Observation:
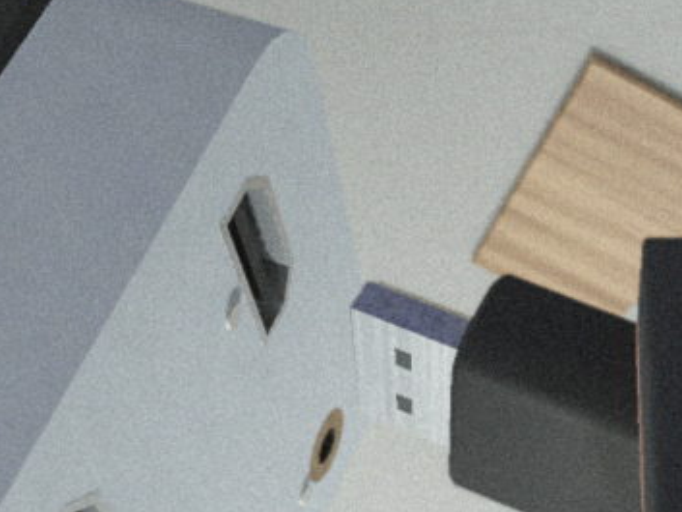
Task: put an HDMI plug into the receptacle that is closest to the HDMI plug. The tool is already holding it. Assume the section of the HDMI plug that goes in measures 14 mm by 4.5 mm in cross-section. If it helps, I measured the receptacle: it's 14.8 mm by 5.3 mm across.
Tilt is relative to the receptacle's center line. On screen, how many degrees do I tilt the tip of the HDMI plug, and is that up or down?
4°, down

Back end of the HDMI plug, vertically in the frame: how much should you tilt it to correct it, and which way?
4°, up

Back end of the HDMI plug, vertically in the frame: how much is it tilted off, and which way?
4°, down

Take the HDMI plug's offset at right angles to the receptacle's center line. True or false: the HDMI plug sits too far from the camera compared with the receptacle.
True

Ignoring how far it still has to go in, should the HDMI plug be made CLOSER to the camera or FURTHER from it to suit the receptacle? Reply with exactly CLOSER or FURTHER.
CLOSER

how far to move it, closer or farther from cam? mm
closer, 3.3 mm

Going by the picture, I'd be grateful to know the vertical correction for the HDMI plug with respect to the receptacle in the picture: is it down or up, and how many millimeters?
Up, 3.7 mm
